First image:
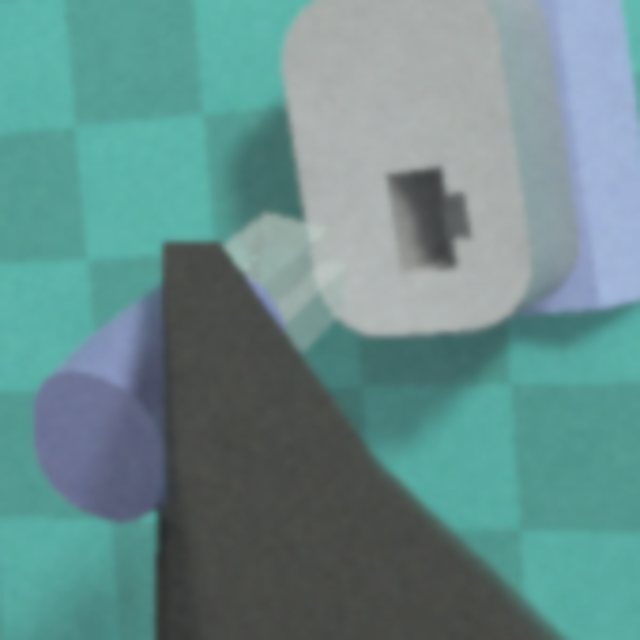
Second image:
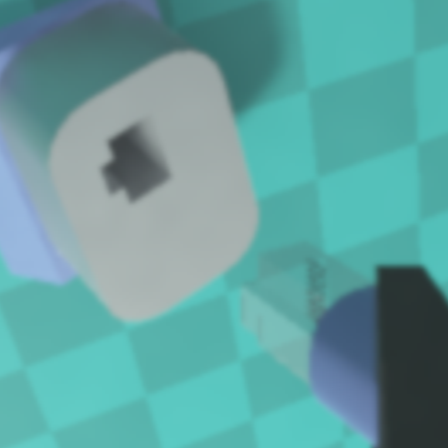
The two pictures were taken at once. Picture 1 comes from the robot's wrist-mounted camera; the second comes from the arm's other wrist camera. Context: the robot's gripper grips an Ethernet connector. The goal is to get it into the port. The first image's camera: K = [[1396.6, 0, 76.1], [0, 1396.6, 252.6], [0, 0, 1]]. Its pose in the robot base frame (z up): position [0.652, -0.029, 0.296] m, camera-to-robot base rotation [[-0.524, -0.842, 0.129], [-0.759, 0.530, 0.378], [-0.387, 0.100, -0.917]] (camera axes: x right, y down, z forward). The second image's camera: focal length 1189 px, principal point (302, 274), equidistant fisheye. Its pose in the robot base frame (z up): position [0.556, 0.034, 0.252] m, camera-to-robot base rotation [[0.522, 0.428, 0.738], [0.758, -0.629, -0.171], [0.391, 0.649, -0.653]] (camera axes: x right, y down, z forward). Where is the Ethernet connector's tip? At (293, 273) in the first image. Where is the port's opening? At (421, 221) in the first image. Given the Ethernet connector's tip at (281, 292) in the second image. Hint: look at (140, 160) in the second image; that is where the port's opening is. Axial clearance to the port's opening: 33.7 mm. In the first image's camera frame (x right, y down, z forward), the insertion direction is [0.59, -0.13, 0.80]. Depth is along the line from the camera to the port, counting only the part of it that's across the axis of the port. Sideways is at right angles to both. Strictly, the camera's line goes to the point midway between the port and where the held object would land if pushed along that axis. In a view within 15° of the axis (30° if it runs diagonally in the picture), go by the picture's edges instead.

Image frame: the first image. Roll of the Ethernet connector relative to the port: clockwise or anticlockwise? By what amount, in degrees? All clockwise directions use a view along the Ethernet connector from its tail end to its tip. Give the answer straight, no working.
clockwise, 21 degrees
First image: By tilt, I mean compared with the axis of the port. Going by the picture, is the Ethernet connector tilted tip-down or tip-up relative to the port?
tip-up
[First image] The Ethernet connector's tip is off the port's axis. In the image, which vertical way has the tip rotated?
Up
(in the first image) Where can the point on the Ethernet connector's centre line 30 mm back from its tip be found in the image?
(137, 411)
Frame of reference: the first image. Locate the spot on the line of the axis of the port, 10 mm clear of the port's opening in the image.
(386, 230)
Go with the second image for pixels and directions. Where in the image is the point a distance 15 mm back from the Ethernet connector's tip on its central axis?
(357, 345)
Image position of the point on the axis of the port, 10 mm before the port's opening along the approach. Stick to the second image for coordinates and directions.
(179, 196)
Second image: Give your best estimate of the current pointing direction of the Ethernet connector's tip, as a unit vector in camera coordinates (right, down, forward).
[-0.55, -0.36, 0.76]
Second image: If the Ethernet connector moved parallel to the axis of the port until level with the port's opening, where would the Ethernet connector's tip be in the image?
(133, 154)
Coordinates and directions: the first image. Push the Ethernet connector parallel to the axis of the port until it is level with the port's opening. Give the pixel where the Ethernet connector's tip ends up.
(428, 233)
